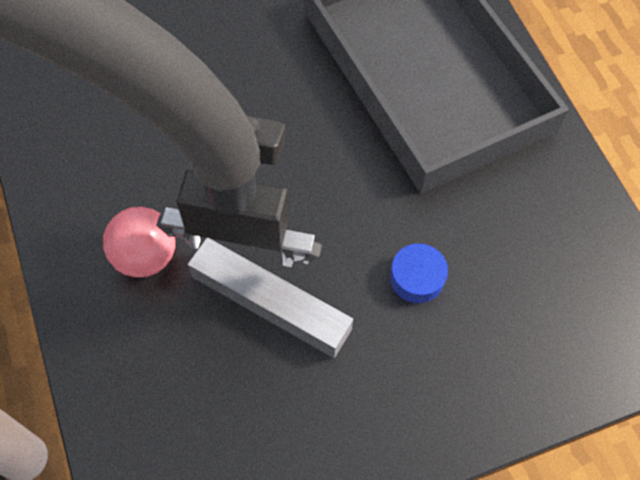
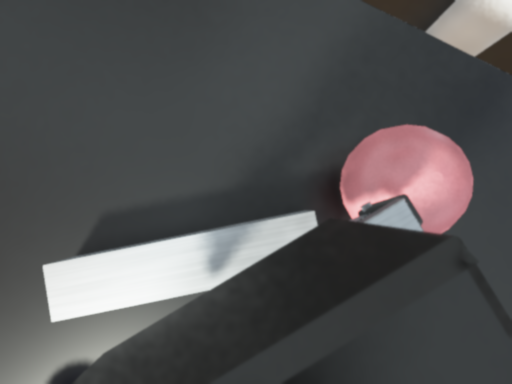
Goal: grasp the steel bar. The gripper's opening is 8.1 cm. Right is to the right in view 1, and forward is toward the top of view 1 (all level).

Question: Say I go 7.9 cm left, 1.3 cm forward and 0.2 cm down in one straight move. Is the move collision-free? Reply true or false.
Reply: false
